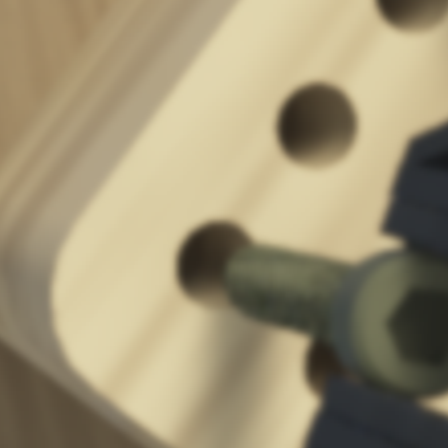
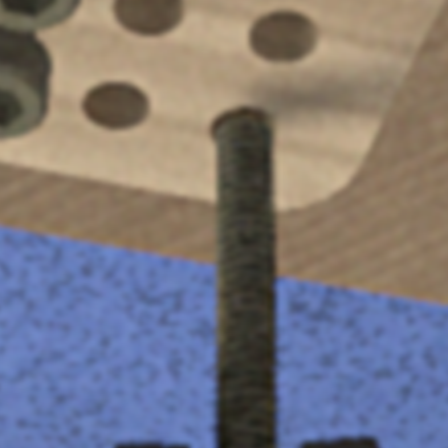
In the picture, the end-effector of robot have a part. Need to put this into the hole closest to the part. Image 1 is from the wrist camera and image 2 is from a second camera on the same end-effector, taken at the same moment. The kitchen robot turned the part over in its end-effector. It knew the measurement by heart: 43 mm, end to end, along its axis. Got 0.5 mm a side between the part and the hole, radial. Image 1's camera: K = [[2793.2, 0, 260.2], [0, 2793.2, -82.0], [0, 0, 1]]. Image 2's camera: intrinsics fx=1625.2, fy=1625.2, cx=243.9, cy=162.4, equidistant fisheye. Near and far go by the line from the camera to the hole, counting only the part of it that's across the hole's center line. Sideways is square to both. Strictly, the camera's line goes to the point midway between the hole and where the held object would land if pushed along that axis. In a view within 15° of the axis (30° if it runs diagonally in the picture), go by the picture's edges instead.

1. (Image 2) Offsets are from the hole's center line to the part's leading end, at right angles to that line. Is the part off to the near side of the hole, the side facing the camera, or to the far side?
near

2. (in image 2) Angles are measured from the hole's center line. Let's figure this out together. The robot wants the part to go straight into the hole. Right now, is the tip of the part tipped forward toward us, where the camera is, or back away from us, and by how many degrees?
Forward toward us, 7.0 degrees.

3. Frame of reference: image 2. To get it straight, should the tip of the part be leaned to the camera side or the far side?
Lean it 7.0° to the far side.

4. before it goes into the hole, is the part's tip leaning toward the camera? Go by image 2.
yes
